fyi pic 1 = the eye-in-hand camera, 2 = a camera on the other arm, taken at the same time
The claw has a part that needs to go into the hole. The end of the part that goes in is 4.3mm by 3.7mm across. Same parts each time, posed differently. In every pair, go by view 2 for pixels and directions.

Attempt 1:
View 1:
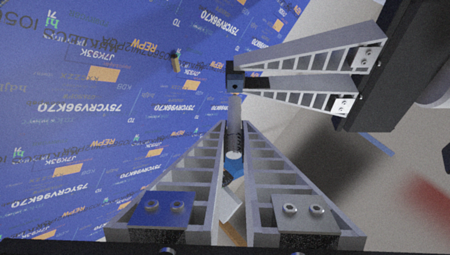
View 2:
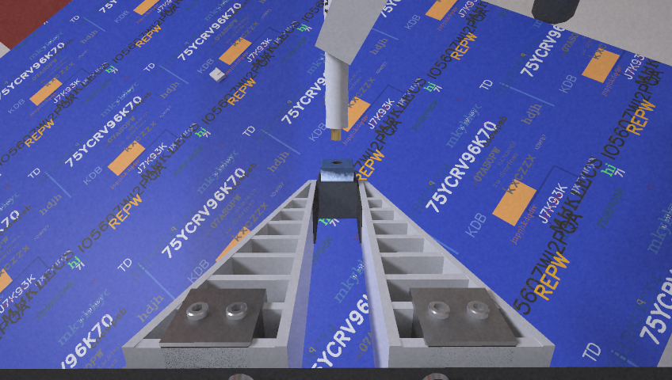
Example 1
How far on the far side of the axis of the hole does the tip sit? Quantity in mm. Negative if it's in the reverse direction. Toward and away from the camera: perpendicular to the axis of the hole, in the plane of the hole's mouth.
0.0

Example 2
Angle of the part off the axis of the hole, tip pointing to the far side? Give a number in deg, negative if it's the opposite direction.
0.0

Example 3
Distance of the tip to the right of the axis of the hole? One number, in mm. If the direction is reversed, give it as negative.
0.0
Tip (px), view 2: (337, 139)
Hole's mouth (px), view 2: (337, 162)
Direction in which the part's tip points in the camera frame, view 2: [0.01, 0.94, 0.35]
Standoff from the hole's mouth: 10.4 mm

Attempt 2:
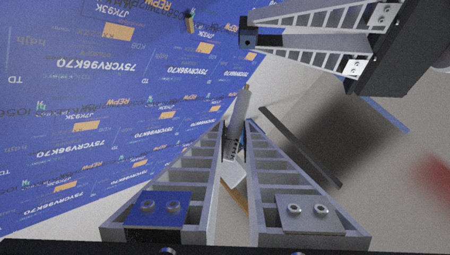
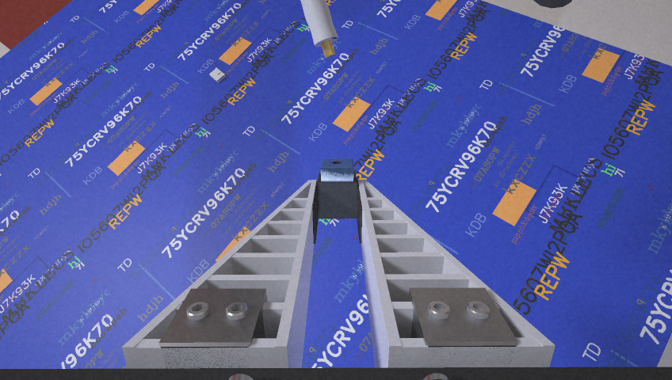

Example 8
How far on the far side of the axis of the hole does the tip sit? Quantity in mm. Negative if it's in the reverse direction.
-2.3

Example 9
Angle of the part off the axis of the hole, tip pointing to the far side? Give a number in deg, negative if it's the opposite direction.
-10.8

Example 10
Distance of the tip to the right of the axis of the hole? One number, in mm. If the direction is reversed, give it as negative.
-2.2
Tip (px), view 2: (331, 56)
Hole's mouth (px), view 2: (337, 162)
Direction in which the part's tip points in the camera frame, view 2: [0.32, 0.93, 0.16]
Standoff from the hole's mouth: 44.5 mm

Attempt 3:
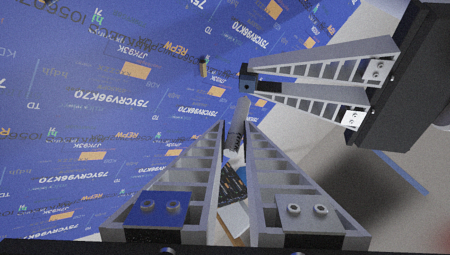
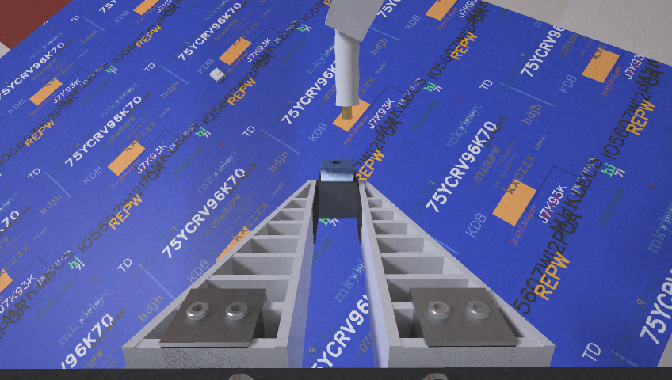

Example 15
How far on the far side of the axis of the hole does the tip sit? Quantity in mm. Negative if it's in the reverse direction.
-1.4

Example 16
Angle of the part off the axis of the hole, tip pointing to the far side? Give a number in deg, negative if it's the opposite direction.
-1.7

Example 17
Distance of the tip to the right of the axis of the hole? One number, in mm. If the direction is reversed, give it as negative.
+4.6
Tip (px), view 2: (347, 118)
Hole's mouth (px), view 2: (337, 162)
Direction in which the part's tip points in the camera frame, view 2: [0.02, 0.95, 0.32]
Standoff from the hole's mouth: 19.6 mm

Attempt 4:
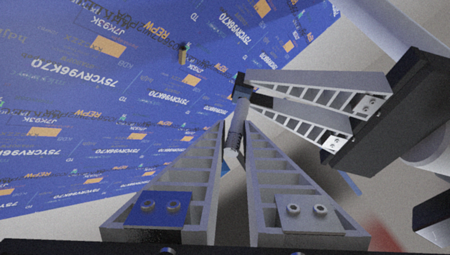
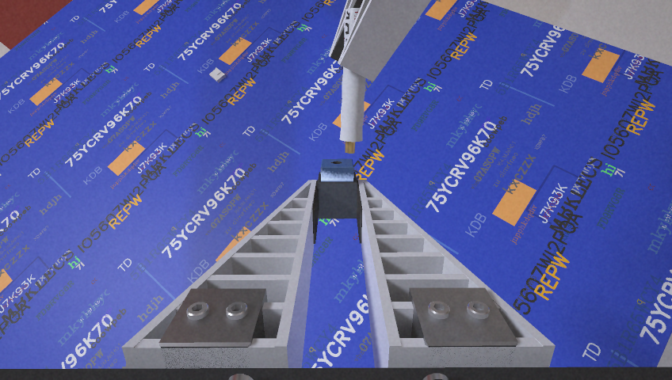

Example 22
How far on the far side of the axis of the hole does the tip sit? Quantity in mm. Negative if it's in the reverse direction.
-2.7

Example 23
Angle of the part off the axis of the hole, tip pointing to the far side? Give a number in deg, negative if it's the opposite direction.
-2.2

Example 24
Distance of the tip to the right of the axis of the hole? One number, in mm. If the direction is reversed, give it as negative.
+5.9
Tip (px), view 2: (350, 152)
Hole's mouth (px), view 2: (337, 162)
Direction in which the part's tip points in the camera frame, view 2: [-0.04, 0.95, 0.31]
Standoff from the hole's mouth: 5.2 mm

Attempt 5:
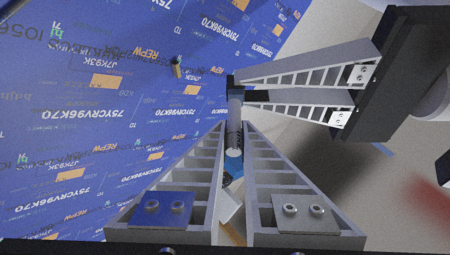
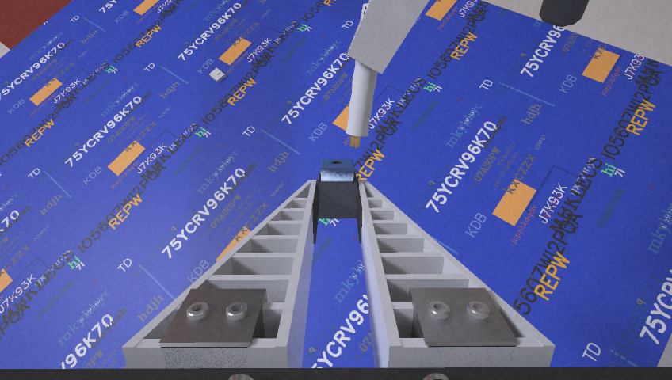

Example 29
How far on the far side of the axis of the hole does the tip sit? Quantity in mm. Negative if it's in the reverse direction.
+0.9

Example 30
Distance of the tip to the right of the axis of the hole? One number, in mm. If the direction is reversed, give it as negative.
+8.0
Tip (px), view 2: (355, 146)
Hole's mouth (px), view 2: (337, 162)
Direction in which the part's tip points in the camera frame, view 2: [-0.12, 0.93, 0.35]
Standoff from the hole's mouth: 7.1 mm

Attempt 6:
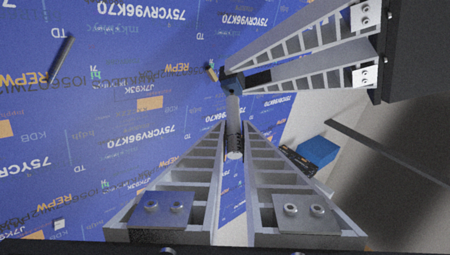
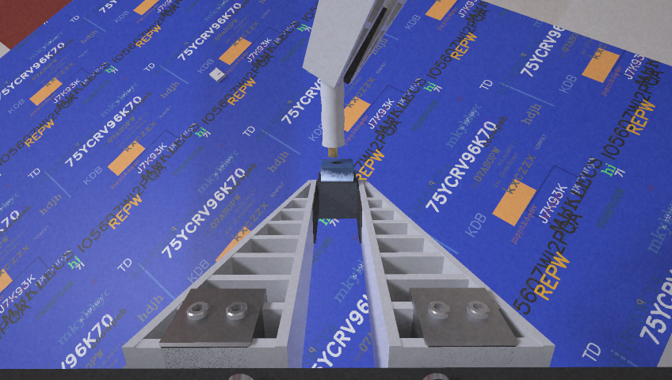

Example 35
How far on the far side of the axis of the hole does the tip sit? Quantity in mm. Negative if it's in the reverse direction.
0.0

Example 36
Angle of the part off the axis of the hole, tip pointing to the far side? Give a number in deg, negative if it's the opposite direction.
+3.9

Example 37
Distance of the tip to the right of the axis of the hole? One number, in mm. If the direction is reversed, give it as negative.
-1.4
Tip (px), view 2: (333, 156)
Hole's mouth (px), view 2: (337, 162)
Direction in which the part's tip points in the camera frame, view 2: [0.02, 0.91, 0.41]
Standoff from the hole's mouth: 2.8 mm
